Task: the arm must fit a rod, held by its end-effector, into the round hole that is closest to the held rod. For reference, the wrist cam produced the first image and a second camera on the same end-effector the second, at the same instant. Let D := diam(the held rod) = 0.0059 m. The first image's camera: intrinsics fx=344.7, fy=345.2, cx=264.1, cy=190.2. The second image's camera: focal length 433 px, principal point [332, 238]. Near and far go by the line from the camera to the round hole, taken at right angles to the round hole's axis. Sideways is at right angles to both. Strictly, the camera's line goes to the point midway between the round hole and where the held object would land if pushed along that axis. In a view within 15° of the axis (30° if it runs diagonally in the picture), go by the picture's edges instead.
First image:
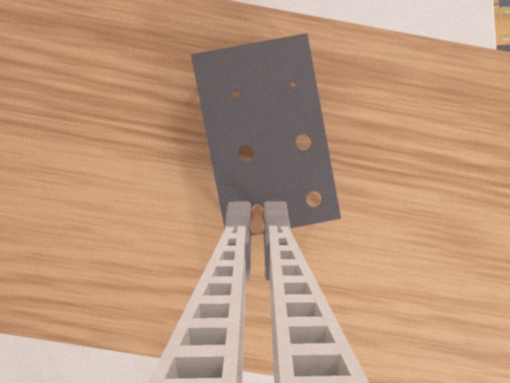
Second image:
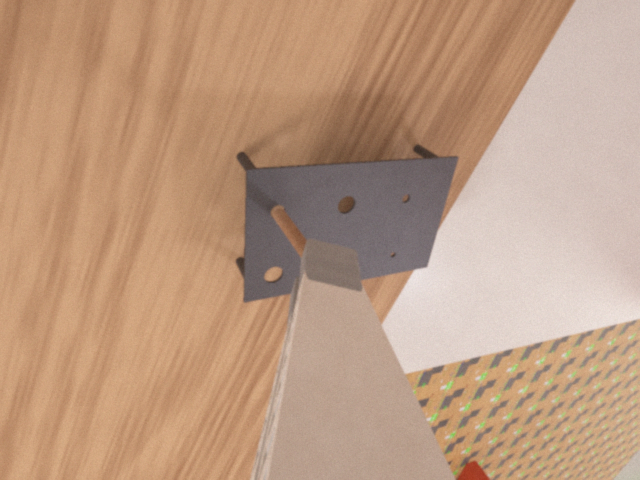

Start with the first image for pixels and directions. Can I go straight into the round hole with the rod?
Yes. It's lined up and straight, so slide it straight in.
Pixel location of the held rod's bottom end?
[257, 210]
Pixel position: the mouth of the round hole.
[257, 210]
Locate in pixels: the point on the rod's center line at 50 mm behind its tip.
[257, 220]
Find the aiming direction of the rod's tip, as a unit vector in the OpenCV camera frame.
[-0.02, -0.03, 1.00]
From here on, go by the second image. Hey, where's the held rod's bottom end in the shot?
[279, 214]
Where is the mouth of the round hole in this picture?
[278, 212]
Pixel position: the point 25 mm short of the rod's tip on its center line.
[299, 243]
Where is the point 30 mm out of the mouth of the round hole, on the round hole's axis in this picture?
[303, 247]
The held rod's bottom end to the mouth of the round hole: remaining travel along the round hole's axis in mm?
1.7 mm
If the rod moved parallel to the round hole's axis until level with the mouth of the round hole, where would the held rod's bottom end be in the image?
[277, 212]
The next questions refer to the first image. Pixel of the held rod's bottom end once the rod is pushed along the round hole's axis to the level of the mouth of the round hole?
[257, 210]
